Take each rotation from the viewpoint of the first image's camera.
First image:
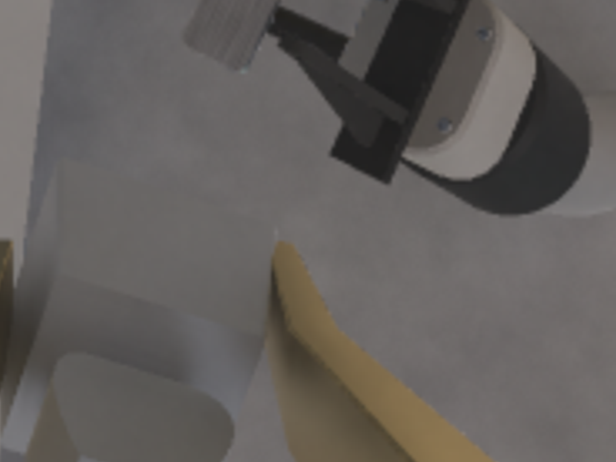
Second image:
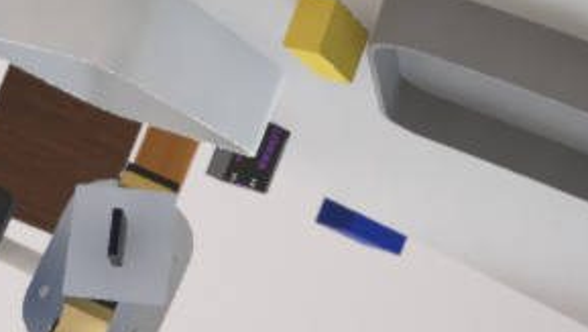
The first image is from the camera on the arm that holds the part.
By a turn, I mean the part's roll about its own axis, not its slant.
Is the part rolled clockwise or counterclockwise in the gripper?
clockwise
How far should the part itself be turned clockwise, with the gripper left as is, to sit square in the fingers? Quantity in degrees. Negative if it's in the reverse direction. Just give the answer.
-17.7
